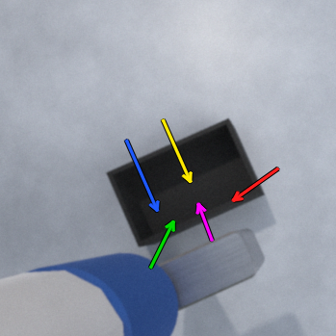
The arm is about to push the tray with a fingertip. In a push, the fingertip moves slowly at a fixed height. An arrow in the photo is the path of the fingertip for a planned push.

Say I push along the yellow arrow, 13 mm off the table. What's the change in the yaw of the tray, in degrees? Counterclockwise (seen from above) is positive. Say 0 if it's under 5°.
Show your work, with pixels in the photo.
The push goes from (163, 120) to (190, 181).
In the photo, it goes mostly down.
The center of mass is at (191, 184).
The push's line passes through the center of mass.
Pushing down, through the center of mass, slides it with almost no turn.
Answer: 0
